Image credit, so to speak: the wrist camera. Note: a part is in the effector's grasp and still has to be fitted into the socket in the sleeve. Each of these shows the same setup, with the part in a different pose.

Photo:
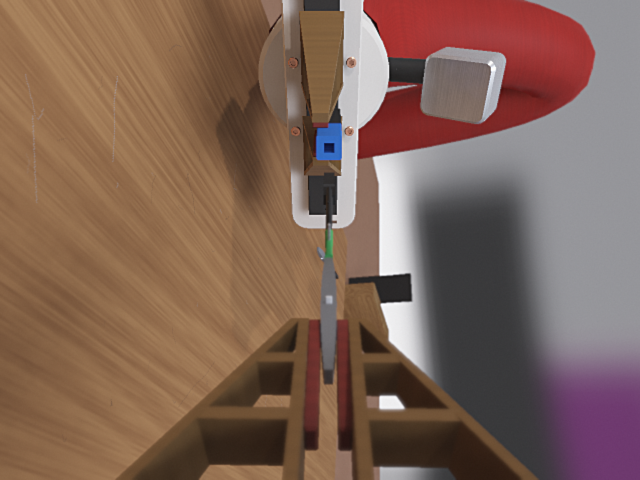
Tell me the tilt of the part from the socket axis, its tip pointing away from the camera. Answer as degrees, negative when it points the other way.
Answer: 0
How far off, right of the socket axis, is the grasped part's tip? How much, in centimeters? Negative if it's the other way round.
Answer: 0.00
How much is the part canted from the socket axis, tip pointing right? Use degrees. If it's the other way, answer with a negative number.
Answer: 0
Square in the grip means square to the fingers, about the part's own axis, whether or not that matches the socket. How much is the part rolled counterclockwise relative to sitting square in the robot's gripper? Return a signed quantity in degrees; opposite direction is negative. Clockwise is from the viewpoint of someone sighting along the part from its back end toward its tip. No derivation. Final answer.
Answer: 0
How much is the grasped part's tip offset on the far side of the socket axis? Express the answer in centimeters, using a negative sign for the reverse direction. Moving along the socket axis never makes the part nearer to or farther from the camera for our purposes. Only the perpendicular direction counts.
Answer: 0.00
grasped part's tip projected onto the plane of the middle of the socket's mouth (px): (329, 148)
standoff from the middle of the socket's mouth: 2.54 cm

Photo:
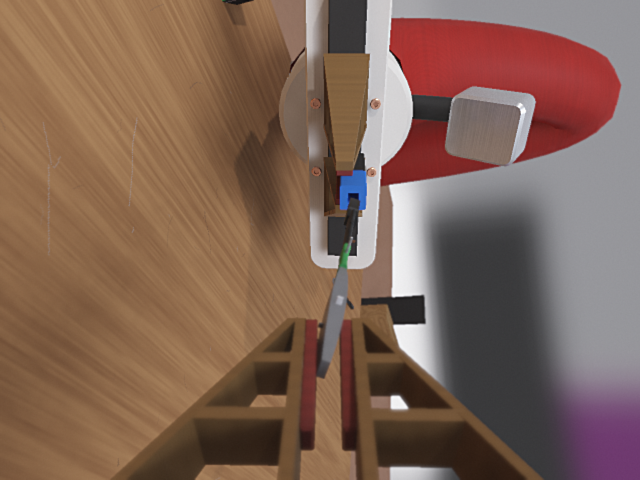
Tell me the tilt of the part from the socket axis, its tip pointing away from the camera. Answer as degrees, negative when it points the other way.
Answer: 6
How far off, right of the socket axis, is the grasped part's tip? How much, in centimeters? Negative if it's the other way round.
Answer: 0.02
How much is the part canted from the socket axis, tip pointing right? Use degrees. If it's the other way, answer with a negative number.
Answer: 4
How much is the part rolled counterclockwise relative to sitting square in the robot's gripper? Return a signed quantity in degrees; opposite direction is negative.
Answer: -16
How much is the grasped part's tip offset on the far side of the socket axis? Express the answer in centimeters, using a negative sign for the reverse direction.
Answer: -0.24
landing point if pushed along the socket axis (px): (353, 191)
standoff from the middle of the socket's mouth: 0.93 cm

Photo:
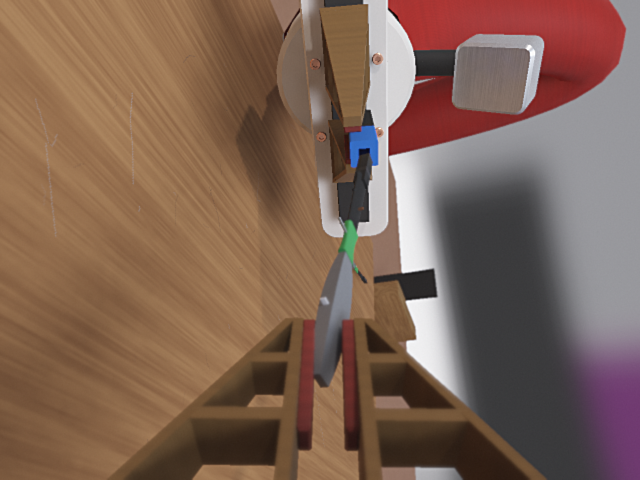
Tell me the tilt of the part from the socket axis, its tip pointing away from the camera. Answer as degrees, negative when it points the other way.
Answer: -4
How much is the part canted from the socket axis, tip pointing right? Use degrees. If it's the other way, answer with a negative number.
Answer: 10
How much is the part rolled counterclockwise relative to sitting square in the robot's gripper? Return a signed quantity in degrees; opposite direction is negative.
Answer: 23
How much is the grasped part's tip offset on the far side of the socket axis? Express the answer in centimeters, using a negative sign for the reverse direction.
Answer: -0.32
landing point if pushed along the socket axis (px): (363, 145)
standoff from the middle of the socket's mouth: 1.17 cm

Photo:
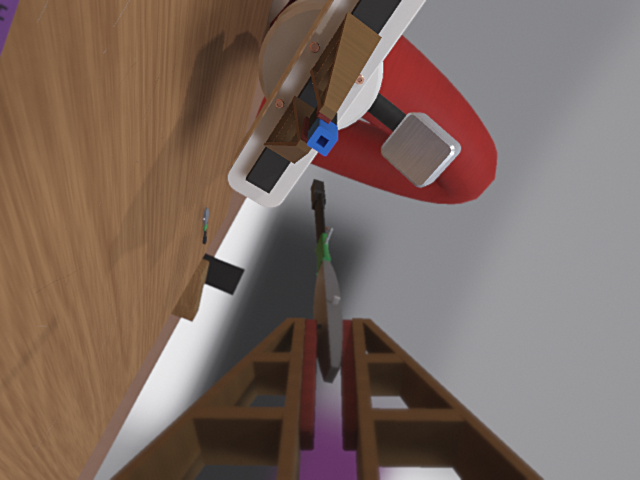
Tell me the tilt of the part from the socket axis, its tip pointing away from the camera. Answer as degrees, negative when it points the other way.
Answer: 2
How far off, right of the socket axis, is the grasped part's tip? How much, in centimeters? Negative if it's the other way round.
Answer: -0.12
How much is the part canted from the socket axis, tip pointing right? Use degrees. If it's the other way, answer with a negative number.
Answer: -3
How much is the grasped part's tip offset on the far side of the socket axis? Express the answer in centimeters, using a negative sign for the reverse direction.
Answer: -0.01
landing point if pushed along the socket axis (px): (319, 141)
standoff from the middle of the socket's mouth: 3.93 cm

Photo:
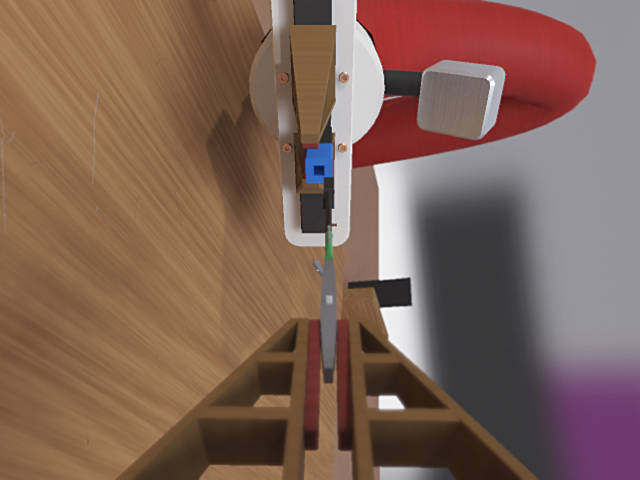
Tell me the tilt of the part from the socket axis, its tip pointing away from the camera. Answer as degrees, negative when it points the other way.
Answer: 1
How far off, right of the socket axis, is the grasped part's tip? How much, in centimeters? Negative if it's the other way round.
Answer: 0.36
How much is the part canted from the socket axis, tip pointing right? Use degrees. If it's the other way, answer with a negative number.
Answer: 0
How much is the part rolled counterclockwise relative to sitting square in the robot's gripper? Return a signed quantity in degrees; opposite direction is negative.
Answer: 0
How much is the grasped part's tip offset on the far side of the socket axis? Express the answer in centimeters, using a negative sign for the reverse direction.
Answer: -0.16
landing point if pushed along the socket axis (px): (329, 166)
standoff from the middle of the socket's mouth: 1.22 cm

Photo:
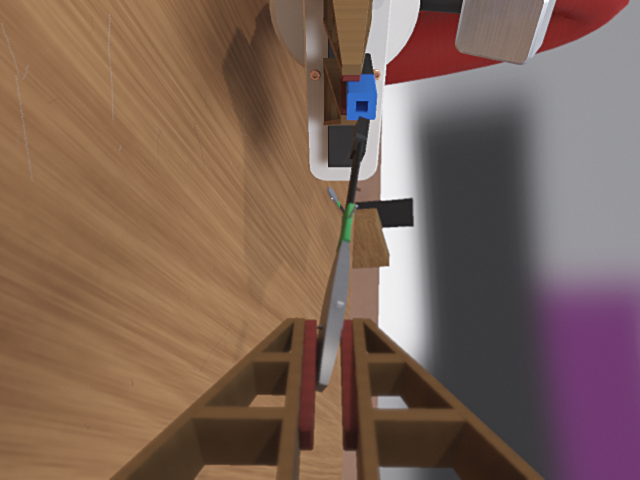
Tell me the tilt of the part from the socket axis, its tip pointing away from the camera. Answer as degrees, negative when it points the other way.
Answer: -6
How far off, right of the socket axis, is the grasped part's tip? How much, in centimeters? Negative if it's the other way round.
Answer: -0.02
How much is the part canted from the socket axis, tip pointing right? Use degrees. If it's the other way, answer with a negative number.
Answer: 9
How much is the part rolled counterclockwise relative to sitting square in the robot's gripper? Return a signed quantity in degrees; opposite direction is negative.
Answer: -16
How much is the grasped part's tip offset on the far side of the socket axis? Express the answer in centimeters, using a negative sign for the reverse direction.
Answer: -0.27
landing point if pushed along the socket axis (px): (360, 99)
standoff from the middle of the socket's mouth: 1.49 cm

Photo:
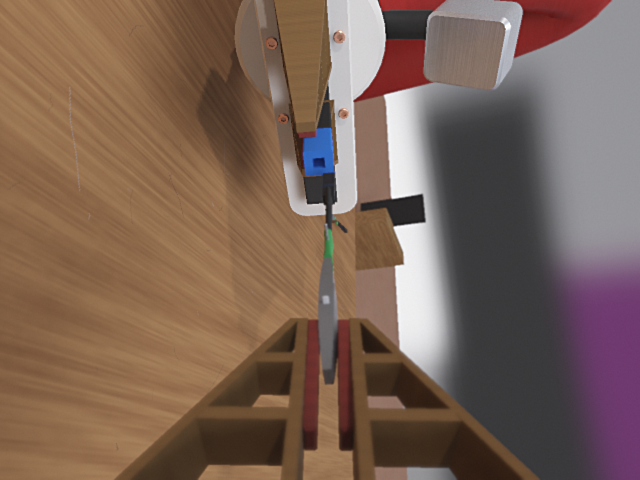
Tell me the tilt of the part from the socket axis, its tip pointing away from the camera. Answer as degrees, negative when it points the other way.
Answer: 10
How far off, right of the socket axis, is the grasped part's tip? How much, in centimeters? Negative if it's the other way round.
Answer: 0.32
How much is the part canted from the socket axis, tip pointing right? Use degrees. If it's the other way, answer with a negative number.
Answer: 1
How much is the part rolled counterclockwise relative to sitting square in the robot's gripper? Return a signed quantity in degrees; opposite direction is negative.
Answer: 7
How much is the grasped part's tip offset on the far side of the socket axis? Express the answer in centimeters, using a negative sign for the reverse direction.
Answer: 0.47
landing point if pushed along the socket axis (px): (328, 174)
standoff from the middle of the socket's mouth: 0.15 cm
